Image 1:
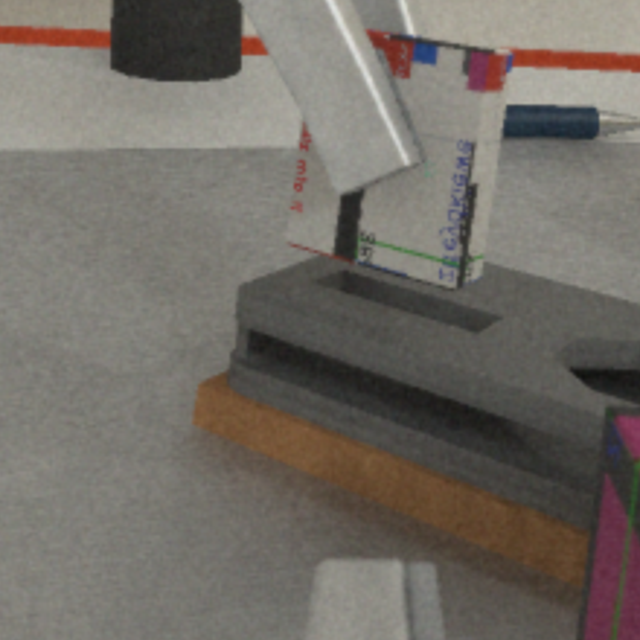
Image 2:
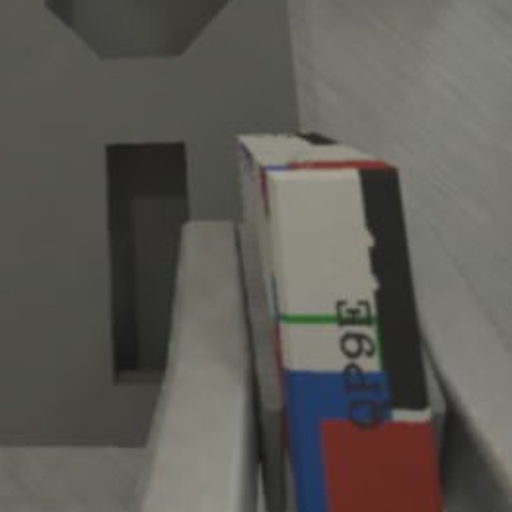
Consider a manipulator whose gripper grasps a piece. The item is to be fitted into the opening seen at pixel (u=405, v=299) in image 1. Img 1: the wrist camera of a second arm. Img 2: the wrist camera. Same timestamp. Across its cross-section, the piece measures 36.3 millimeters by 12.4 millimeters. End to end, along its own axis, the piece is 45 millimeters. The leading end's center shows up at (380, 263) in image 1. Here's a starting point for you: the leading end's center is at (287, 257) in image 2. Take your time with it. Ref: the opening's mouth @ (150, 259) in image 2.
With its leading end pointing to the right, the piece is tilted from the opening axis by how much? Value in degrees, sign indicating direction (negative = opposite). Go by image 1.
0
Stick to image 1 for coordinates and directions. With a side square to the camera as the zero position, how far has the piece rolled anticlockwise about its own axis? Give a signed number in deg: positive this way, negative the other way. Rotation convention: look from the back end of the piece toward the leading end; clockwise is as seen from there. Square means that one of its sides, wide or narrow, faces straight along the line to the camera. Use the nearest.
-24
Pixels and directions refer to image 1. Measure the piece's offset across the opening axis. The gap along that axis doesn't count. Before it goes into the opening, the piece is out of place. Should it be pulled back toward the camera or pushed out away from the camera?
Pushed out
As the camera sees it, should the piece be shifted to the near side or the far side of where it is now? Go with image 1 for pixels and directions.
the far side
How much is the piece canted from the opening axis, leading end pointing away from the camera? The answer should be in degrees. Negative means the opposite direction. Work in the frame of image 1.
-2
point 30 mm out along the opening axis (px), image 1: (423, 162)
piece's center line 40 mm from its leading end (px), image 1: (408, 61)
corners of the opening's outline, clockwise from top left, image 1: (311, 282), (342, 269), (503, 317), (477, 333)
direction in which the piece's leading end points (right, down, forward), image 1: [-0.12, 0.99, 0.08]
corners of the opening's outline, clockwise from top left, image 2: (104, 144), (185, 141), (200, 384), (112, 384)
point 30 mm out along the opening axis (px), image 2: (145, 316)
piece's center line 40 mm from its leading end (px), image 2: (344, 363)
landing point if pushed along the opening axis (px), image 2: (274, 238)
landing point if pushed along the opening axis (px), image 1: (372, 326)
